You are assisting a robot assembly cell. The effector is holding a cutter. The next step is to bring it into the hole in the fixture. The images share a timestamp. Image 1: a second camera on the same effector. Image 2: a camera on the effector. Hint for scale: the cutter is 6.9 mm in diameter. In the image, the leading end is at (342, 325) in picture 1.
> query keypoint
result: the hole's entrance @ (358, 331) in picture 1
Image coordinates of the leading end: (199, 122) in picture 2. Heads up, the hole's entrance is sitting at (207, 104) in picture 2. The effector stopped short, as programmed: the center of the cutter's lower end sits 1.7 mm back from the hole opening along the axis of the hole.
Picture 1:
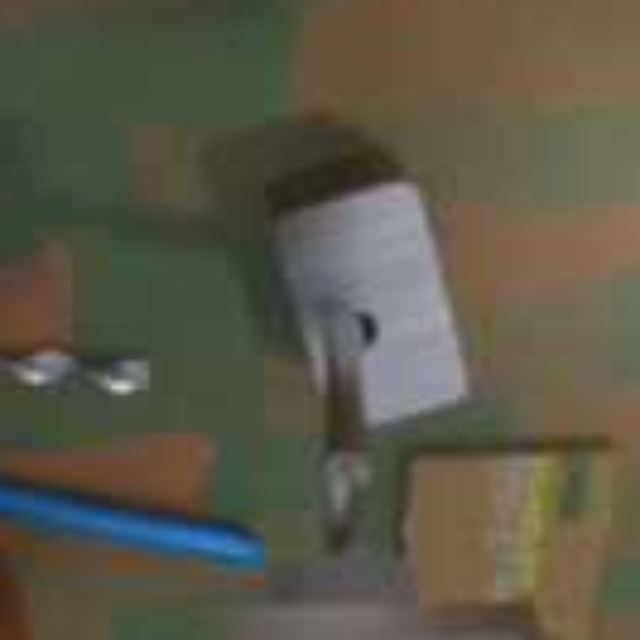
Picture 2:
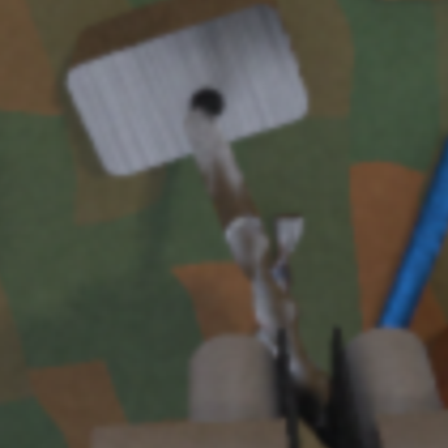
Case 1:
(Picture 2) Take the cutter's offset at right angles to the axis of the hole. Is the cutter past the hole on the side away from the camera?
Yes
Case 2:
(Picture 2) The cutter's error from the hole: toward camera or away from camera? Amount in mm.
Away from camera, 3.1 mm.
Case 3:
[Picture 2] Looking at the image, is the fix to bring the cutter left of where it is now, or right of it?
The fix is to bring it right.
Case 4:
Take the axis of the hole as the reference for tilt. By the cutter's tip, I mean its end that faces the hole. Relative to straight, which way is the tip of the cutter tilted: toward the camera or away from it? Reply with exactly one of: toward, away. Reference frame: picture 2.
toward
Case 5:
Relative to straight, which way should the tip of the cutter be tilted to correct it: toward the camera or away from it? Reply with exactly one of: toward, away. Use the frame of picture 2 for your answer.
away
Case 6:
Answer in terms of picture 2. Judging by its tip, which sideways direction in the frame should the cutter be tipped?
Right
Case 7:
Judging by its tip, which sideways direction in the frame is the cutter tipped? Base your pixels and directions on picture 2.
Left
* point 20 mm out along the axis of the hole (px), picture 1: (373, 380)
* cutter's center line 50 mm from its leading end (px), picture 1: (347, 522)
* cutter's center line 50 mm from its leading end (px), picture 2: (261, 271)
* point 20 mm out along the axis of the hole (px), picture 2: (209, 149)
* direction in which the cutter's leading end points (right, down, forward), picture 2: [-0.19, -0.59, 0.79]
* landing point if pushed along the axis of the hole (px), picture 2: (199, 118)
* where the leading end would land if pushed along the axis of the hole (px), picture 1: (341, 322)
